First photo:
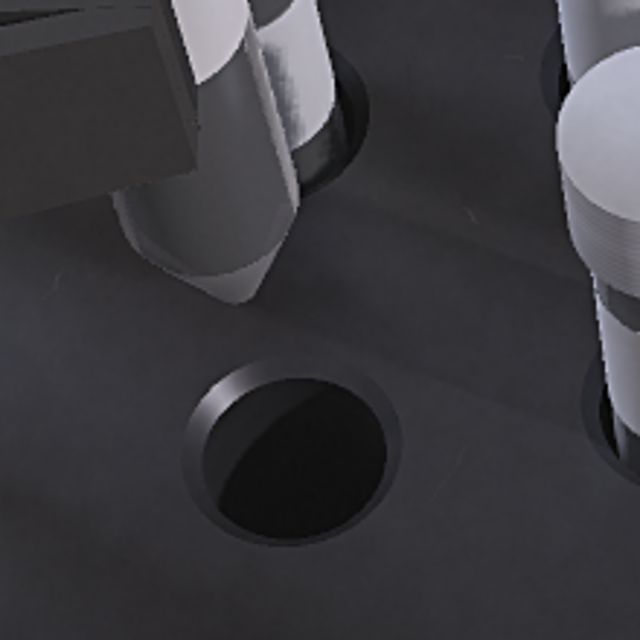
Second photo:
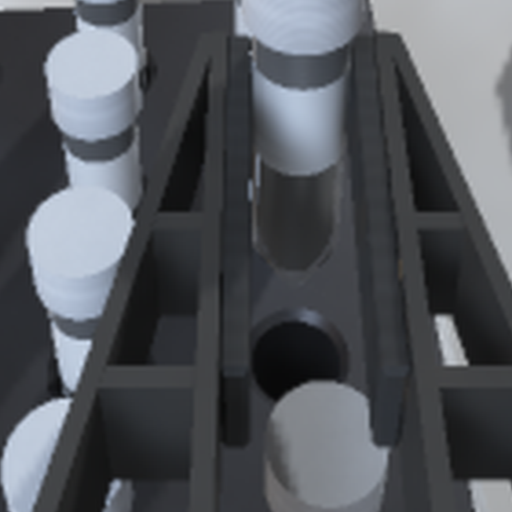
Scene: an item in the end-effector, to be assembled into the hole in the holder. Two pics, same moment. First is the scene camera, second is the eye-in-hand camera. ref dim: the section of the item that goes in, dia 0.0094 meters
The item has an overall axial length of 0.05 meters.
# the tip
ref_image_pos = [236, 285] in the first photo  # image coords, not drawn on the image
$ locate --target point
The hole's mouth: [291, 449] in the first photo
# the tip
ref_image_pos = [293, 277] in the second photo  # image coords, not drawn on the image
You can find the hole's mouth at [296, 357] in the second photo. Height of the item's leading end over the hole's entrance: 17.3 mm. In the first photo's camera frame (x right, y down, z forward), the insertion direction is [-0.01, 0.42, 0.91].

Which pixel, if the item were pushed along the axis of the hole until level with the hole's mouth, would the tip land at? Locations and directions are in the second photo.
[290, 360]
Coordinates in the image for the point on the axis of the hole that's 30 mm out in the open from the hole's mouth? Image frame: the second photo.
[301, 205]
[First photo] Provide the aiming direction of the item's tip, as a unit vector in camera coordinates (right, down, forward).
[-0.01, 0.42, 0.91]
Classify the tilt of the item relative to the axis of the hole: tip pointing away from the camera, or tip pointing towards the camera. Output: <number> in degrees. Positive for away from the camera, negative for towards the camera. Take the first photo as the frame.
0
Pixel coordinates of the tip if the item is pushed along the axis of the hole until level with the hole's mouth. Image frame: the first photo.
[286, 439]
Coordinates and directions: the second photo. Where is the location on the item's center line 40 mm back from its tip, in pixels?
[302, 27]
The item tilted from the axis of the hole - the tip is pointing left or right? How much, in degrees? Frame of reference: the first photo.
0°
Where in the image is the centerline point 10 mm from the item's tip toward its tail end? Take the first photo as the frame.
[203, 183]
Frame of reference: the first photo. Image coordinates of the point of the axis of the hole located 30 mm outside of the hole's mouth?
[200, 164]
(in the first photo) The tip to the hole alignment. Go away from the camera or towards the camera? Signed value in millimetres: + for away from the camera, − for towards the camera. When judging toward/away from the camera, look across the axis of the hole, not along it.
-0.7
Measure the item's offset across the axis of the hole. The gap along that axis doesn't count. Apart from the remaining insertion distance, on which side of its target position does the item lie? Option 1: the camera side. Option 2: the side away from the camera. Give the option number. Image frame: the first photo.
2
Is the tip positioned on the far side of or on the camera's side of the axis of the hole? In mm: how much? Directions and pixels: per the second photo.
Camera's side, 0.4 mm
